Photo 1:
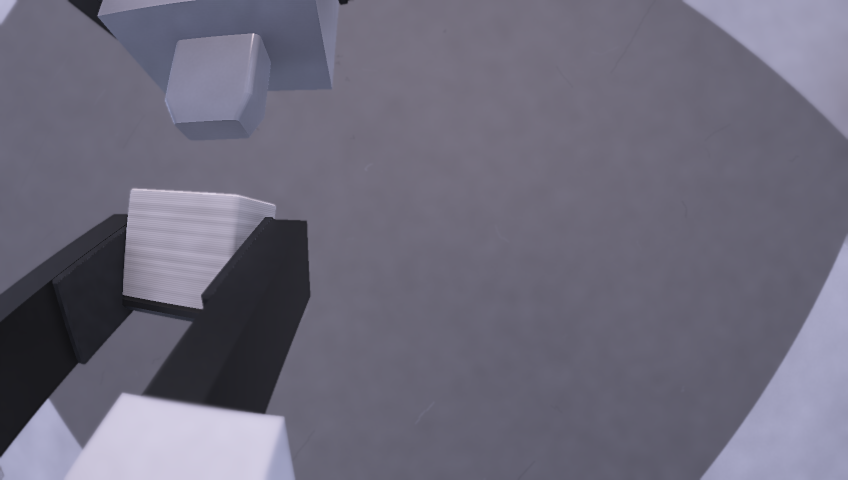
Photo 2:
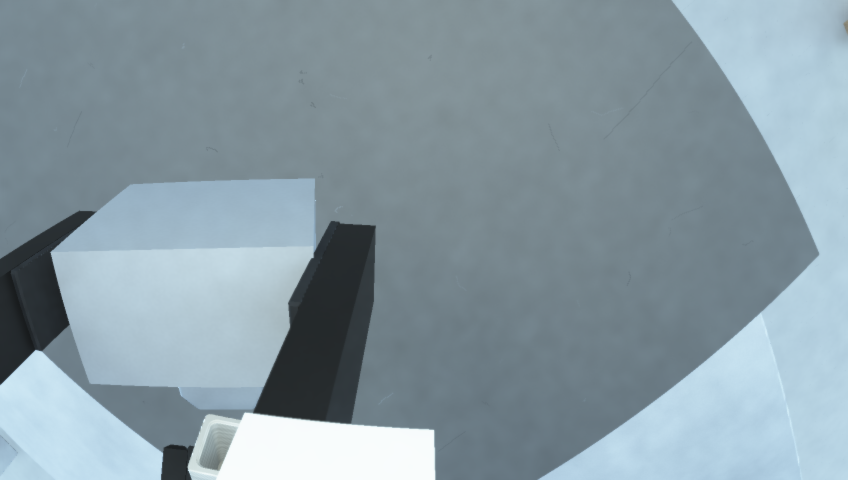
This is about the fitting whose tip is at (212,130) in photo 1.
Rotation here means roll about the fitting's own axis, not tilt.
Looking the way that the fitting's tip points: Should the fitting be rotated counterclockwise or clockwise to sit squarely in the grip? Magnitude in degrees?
12.0° clockwise
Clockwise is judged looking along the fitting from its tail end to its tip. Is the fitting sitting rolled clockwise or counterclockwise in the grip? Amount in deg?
12.0° counterclockwise
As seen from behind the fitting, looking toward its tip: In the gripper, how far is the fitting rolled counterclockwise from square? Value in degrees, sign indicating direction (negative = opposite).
12.0
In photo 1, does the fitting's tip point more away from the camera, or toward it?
toward
